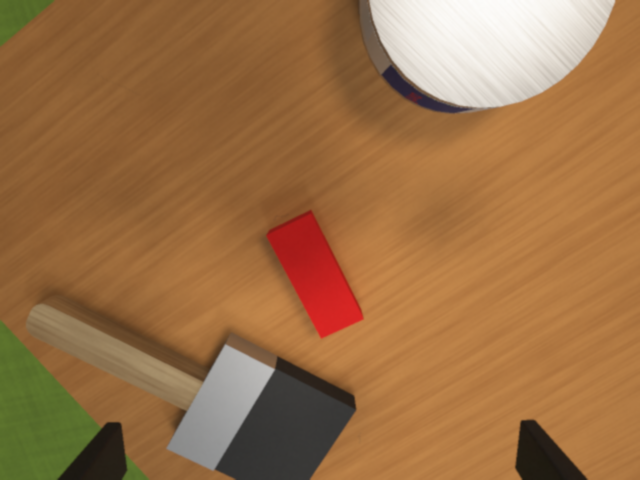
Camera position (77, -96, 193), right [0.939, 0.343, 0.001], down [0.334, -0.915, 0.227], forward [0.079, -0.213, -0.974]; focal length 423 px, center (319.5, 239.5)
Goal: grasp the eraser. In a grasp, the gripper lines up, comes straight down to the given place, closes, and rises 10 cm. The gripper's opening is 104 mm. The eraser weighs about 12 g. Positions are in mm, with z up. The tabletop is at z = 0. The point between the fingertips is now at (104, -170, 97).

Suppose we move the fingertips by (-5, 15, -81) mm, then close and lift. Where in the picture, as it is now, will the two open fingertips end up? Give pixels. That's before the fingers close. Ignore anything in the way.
(204, 287) and (439, 286)

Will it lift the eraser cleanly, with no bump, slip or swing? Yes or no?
No

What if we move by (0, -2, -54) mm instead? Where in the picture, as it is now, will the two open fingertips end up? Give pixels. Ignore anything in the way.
(185, 353) and (452, 351)

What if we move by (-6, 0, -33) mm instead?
(152, 373) and (458, 371)

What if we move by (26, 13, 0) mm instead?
(233, 438) and (628, 435)
